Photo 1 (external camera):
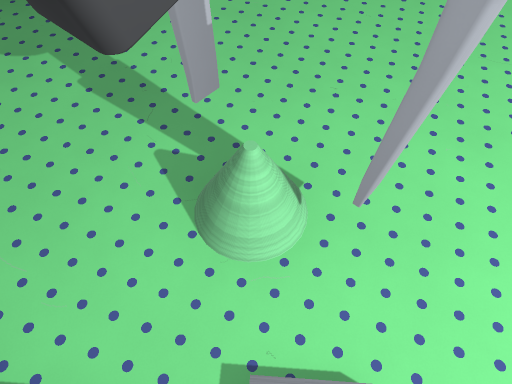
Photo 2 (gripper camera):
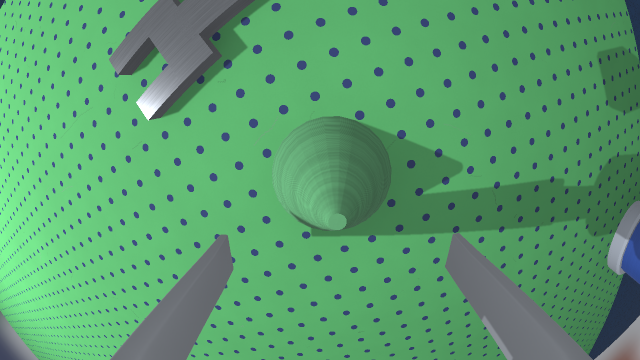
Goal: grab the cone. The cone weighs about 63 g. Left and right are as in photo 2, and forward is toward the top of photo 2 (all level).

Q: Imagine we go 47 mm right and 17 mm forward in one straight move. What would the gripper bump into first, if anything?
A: The cone
